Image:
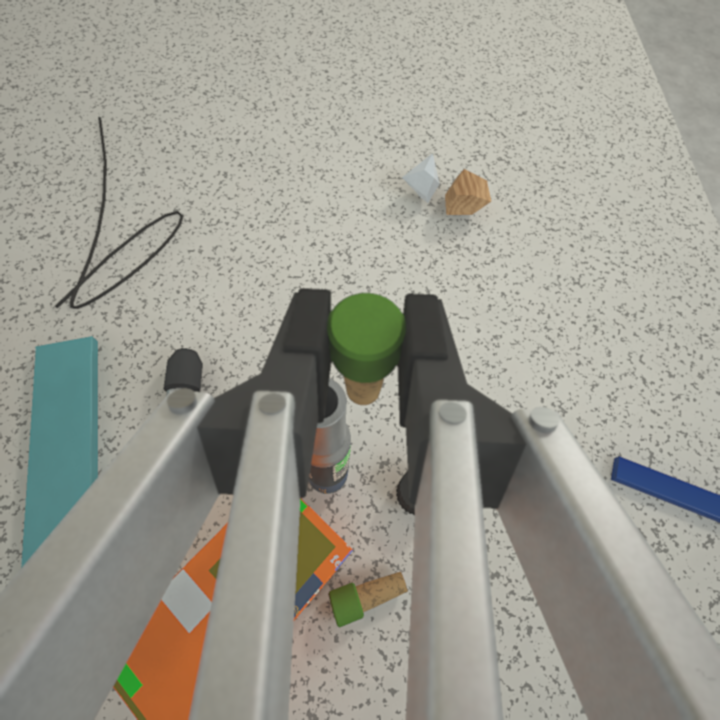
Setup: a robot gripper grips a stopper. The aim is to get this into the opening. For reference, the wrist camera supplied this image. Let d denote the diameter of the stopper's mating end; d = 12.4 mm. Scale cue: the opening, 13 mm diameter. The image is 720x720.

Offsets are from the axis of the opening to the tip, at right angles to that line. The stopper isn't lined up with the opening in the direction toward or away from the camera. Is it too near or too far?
Too near
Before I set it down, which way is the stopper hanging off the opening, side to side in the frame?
Right
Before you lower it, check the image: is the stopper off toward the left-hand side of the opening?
No
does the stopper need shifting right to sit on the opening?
no
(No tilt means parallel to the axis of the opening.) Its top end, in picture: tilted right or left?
left
